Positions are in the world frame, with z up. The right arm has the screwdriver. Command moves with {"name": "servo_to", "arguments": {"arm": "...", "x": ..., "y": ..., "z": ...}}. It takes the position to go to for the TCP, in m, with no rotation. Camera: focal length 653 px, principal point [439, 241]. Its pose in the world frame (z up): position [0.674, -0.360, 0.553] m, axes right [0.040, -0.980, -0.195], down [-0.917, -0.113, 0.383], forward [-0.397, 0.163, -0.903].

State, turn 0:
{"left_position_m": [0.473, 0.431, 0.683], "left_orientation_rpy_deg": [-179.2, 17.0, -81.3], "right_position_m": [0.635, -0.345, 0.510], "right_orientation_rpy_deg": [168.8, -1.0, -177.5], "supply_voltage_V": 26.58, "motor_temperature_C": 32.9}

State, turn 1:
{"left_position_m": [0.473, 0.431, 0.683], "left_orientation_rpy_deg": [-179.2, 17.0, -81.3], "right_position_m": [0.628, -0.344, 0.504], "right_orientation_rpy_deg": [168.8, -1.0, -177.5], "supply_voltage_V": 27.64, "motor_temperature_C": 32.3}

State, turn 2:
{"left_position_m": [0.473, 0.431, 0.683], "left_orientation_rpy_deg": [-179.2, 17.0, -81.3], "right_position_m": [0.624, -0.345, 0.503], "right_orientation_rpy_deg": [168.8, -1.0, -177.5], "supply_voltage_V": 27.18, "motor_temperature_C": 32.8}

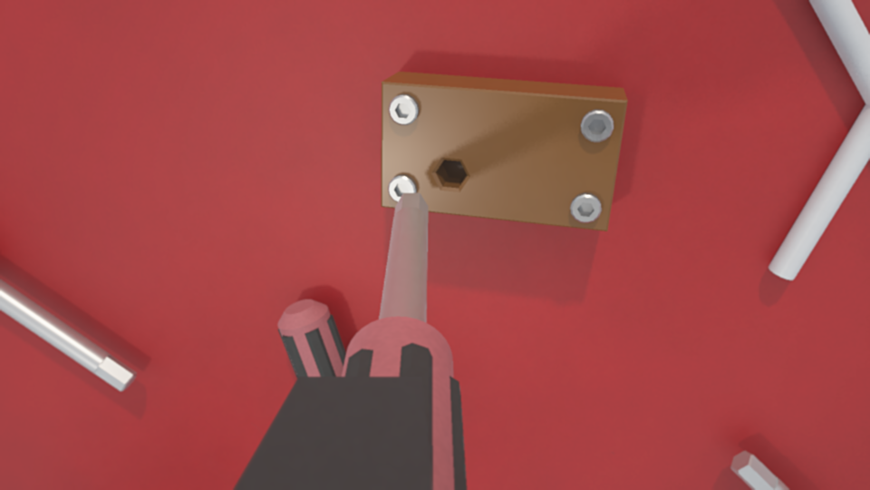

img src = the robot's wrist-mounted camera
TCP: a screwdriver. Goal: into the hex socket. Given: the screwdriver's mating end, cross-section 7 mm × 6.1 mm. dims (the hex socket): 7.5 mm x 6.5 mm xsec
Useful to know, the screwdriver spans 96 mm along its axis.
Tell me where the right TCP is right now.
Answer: [0.624, -0.345, 0.503]

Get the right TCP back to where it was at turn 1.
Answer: {"name": "servo_to", "arguments": {"arm": "right", "x": 0.628, "y": -0.344, "z": 0.504}}

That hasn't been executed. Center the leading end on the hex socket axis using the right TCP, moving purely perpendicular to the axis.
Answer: {"name": "servo_to", "arguments": {"arm": "right", "x": 0.628, "y": -0.351, "z": 0.503}}
